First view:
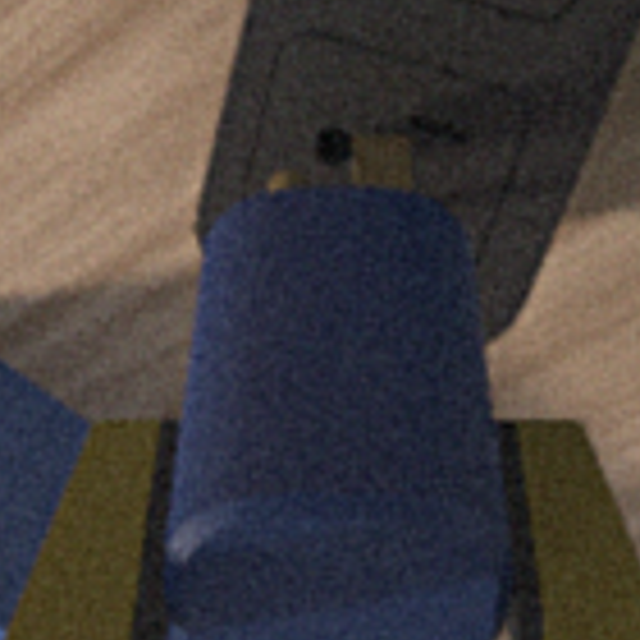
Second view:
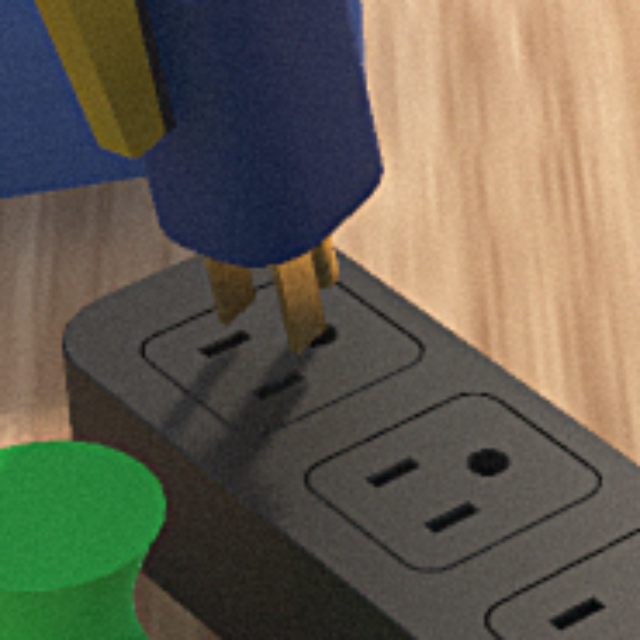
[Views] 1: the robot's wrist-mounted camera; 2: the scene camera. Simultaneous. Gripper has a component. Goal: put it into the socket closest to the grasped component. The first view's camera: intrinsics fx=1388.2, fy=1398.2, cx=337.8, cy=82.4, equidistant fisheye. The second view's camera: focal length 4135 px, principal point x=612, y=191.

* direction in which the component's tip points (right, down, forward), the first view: [0.00, -0.50, 0.87]
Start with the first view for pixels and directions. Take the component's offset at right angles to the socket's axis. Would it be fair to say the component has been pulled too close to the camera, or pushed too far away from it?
pushed
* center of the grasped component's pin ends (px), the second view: x=297, y=305
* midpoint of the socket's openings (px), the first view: x=382, y=161
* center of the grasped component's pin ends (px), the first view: x=338, y=184
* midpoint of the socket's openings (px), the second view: x=282, y=350
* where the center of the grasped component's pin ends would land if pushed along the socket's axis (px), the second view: x=298, y=331
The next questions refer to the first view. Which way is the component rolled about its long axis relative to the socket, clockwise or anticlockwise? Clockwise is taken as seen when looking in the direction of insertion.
anticlockwise
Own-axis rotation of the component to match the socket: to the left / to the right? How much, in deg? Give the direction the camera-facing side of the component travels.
right, 14°
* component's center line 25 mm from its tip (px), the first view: x=338, y=315
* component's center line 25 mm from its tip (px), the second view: x=264, y=163
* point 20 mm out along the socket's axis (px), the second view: x=274, y=229
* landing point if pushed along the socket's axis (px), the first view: x=343, y=165
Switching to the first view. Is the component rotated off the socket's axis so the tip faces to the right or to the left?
left
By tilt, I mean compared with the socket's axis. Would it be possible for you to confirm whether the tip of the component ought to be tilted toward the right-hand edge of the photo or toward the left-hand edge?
It ought to be tilted toward the right-hand edge.
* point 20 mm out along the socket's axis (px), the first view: x=360, y=253
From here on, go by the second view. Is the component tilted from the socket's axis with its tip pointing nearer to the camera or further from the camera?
further
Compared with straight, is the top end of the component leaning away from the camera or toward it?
Toward
